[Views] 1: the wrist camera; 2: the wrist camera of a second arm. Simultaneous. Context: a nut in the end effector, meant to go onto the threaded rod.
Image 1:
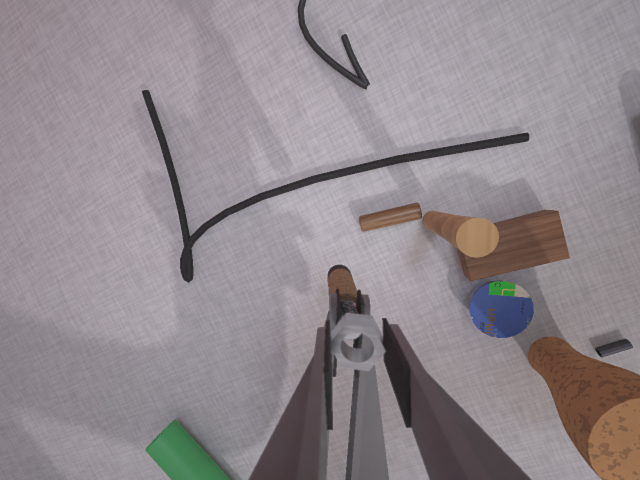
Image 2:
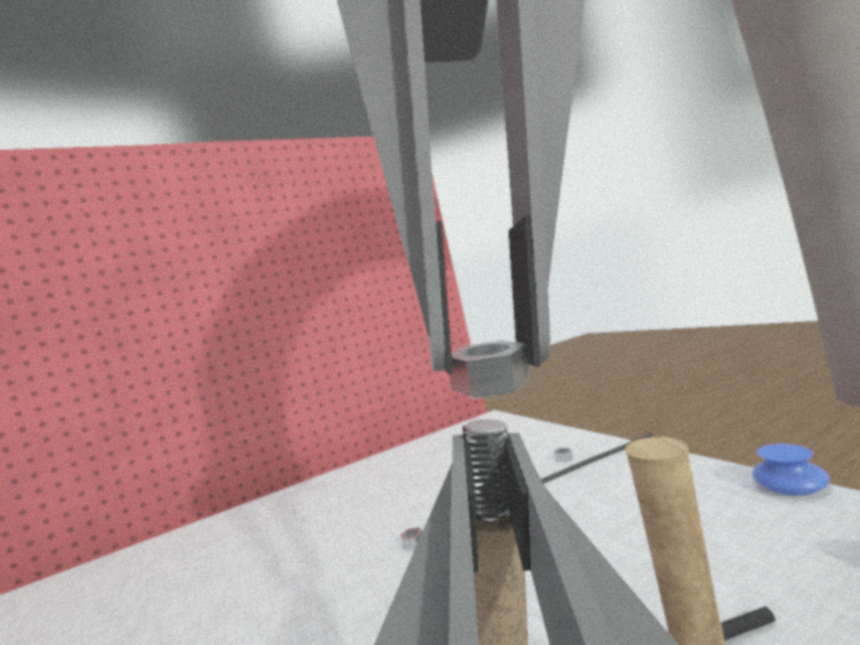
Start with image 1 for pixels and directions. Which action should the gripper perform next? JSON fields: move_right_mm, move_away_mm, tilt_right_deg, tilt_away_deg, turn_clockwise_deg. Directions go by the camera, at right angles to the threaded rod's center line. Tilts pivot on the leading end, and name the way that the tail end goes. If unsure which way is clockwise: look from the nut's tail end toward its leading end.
{"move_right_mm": -2.1, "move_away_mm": 0.9, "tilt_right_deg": 8, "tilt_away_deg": -4, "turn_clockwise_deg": 0}
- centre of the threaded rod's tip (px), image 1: (350, 328)
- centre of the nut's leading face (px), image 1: (357, 334)
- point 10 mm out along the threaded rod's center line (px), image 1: (352, 339)
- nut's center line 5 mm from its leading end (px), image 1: (357, 342)
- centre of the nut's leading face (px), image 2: (491, 385)
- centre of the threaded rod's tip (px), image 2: (485, 424)
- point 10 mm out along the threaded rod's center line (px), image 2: (483, 381)
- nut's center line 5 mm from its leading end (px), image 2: (487, 364)
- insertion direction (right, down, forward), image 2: [0.05, 1.00, 0.04]
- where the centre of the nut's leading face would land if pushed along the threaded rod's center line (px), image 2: (492, 422)
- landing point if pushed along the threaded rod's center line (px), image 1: (355, 324)
